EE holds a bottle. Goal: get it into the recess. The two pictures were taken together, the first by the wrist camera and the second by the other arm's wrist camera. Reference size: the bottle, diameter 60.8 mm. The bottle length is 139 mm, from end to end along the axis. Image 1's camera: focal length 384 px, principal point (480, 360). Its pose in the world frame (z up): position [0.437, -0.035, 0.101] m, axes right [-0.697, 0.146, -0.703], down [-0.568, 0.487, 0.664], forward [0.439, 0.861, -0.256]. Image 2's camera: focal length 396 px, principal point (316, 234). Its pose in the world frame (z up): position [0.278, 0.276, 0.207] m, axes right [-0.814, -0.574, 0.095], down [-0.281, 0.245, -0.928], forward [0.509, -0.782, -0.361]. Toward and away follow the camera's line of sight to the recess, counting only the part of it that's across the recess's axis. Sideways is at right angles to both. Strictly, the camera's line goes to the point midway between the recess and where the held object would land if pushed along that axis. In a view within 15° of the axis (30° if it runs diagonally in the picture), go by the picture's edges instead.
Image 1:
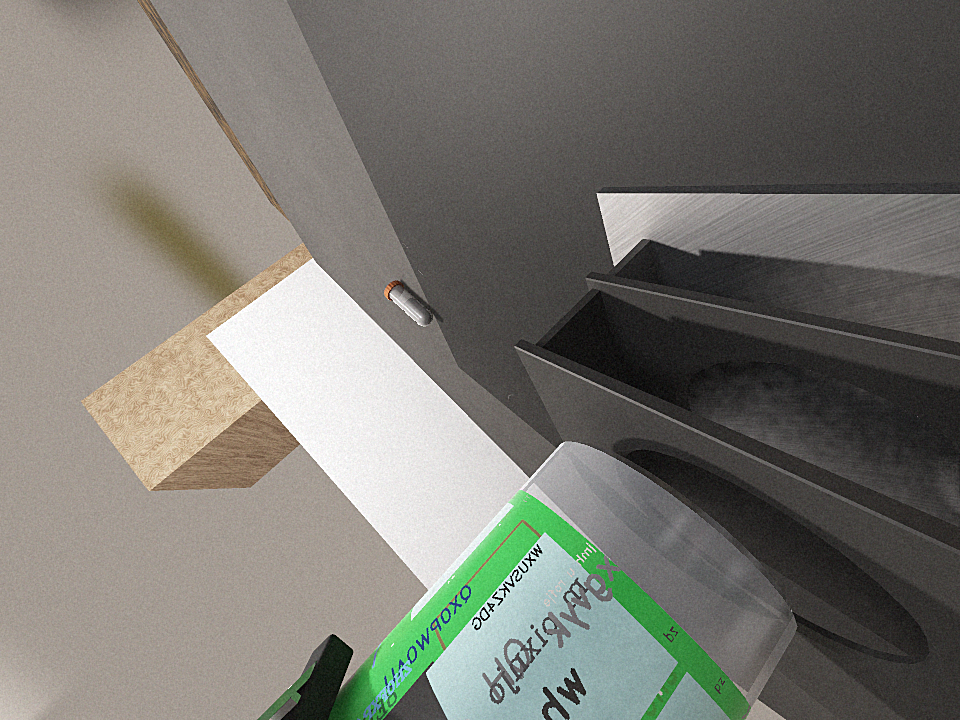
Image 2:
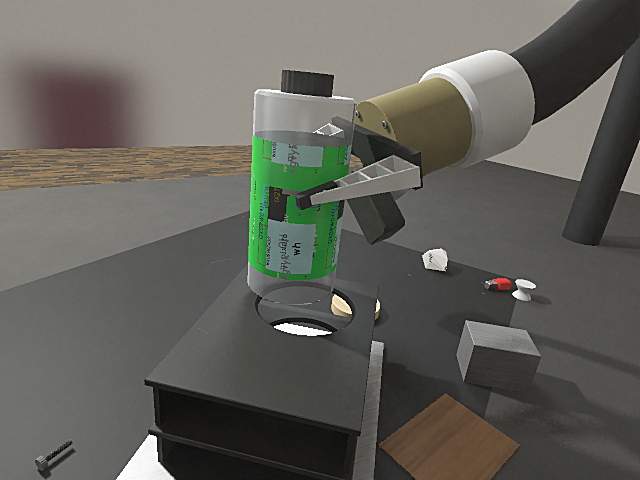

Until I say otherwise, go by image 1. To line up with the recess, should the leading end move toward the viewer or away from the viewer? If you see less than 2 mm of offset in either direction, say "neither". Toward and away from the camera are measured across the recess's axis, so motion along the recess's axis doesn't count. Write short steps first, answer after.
Image 1: leading end at (657, 522), recess at (734, 548)
Image 2: leading end at (291, 283), recess at (305, 305)
Let g be the gap along the axis, d the offset away from image 1's camera, and s the offset to the right in image 1
s ≈ -15.8 mm
In image 1 it looks 5.7 mm out along the axis: 0.95 g + 0.3 d + 0.02 s = 5.7
In image 2 it looks 13.8 mm out along the axis: 0.85 g - 0.48 d - 0.21 s = 13.8
Solving: g = 8.5 mm, d = -6.8 mm
So: away
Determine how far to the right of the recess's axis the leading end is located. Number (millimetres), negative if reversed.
-15.8
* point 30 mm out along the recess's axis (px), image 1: (664, 651)
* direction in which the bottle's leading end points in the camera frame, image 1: [0.70, -0.66, 0.26]
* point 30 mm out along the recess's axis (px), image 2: (309, 265)
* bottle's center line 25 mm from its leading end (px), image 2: (293, 251)
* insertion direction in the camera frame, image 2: [-0.10, 0.93, 0.36]
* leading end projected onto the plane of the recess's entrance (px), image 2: (290, 294)
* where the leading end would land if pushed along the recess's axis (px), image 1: (676, 497)
